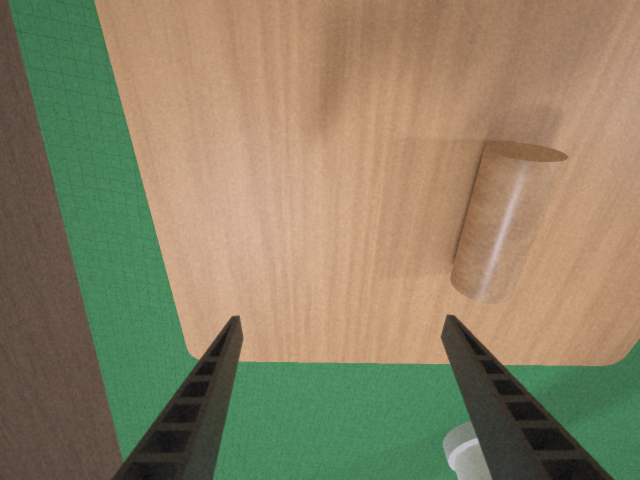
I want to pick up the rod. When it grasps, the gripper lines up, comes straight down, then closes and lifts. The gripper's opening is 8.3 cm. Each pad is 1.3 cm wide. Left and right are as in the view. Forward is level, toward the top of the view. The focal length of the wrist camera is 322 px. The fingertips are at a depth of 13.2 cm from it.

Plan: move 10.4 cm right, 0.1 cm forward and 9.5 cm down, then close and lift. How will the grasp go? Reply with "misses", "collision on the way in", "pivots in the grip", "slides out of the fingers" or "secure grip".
secure grip

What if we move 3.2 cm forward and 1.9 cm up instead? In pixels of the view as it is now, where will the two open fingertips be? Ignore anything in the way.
(216, 299) and (484, 298)

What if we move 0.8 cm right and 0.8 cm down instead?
(264, 313) and (456, 312)
